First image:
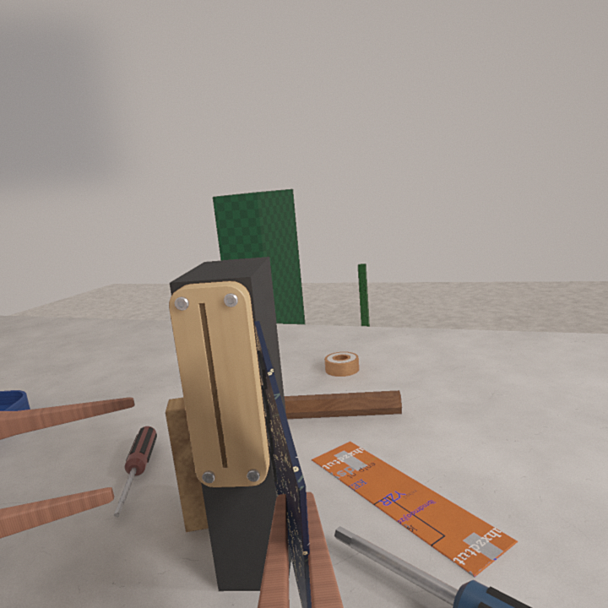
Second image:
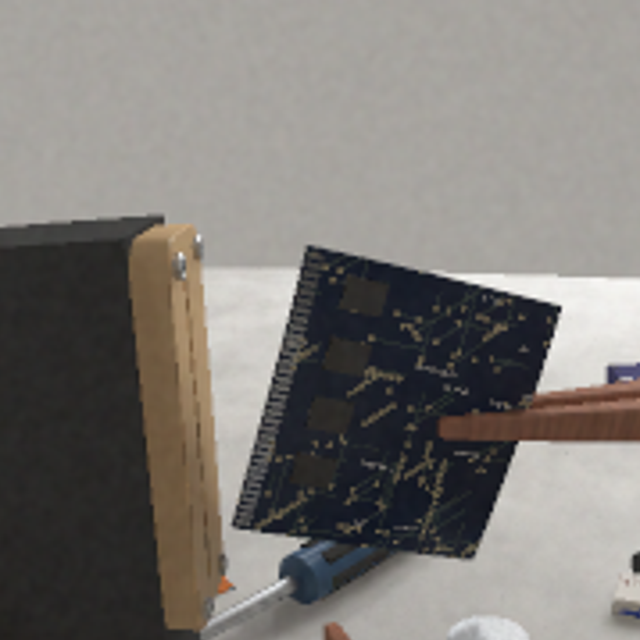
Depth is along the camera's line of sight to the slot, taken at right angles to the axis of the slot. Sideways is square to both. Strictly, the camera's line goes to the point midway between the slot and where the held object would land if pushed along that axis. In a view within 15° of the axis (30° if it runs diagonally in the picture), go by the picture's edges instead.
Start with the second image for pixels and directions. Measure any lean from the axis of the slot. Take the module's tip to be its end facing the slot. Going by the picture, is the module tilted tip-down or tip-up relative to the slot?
tip-up

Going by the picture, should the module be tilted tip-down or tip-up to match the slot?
tip-down

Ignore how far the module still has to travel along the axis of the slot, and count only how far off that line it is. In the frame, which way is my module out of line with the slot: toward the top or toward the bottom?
top

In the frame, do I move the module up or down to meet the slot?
down

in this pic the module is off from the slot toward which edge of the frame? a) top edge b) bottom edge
a

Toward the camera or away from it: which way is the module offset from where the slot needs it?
Away

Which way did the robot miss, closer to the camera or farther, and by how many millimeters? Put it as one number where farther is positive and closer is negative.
+21 mm

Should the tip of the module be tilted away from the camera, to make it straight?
Yes

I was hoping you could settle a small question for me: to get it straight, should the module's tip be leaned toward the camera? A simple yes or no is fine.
No
